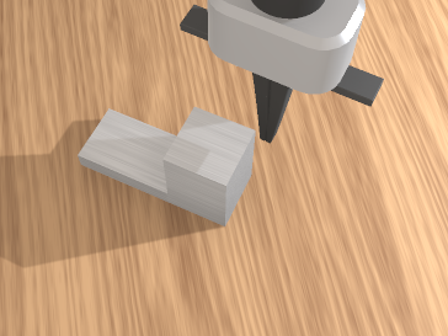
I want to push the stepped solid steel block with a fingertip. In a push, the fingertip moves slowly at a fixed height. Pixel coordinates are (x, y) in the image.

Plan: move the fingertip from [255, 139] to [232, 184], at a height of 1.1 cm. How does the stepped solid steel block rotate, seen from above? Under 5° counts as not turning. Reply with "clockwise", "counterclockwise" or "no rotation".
clockwise

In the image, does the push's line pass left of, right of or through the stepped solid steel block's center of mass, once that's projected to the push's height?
Right of it

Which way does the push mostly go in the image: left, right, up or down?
down
